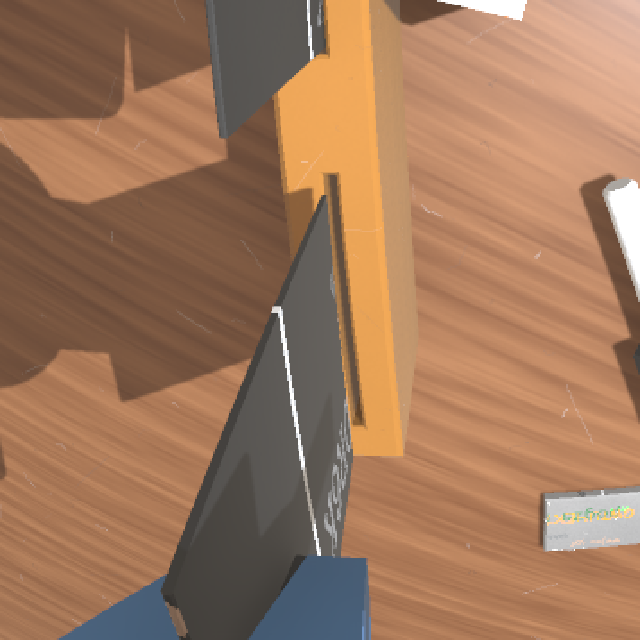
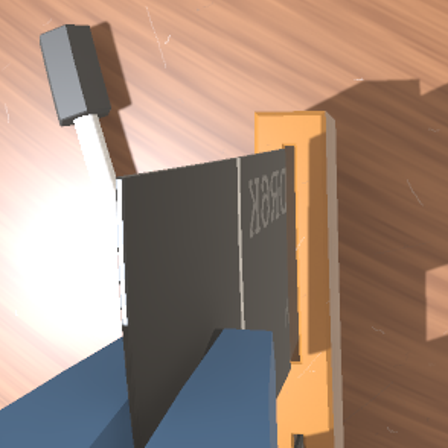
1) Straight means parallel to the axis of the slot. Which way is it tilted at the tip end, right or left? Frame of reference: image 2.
right

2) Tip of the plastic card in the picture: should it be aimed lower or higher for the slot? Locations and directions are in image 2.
lower

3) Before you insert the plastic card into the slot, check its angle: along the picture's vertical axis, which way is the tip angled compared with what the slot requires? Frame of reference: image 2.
Up
